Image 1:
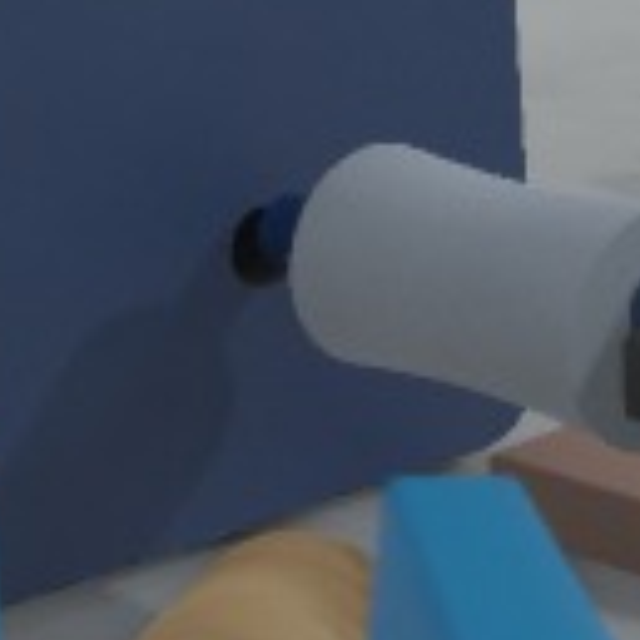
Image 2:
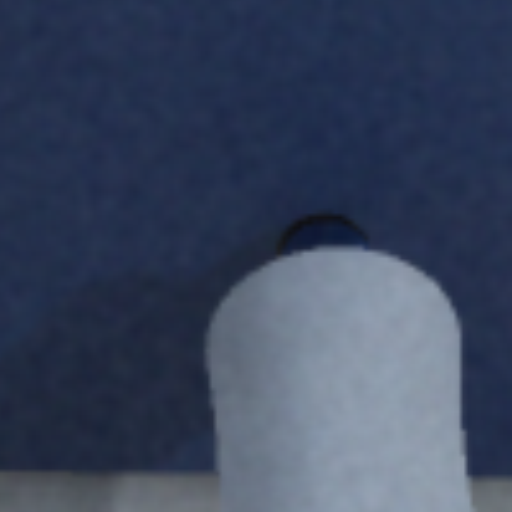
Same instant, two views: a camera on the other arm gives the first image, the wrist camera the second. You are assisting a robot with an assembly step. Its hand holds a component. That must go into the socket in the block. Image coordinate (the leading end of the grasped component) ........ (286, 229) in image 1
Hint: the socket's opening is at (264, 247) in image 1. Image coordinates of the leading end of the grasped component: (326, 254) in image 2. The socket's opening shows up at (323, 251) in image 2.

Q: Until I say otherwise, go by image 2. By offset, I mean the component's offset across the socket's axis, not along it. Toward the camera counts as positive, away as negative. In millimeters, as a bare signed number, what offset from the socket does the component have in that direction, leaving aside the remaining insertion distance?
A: 2.3

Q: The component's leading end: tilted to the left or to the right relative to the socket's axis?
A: left
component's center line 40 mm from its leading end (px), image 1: (600, 313)
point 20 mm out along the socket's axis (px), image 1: (400, 284)
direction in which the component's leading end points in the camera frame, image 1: [-0.50, -0.15, 0.85]
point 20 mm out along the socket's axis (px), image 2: (325, 398)
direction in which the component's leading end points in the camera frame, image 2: [0.00, -0.70, 0.71]
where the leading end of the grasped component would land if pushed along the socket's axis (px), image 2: (325, 230)
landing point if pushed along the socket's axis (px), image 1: (263, 223)
